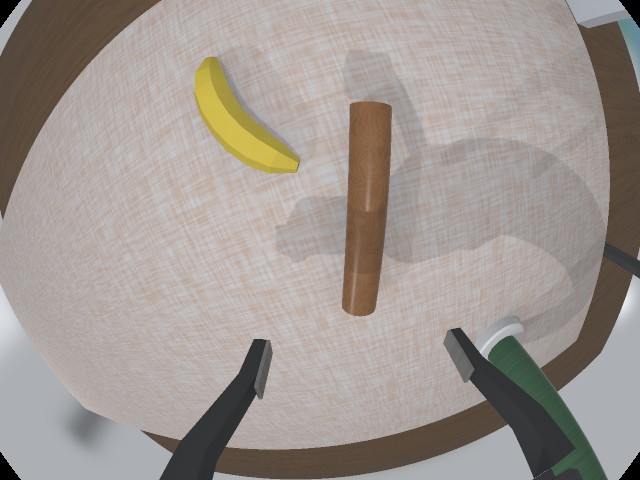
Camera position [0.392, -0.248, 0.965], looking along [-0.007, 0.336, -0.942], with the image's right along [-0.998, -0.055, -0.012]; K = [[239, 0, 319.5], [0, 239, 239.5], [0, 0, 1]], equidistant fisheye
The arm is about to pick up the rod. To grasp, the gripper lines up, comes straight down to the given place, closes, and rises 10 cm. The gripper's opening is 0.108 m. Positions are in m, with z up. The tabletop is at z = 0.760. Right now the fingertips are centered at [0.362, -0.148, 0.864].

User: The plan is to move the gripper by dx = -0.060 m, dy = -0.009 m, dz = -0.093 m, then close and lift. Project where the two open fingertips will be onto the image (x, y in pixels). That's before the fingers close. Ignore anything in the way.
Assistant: [355, 269] and [458, 264]

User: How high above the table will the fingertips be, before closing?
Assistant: 0.011 m

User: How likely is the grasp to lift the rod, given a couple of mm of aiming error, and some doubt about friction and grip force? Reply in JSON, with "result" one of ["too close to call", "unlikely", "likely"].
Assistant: {"result": "unlikely"}
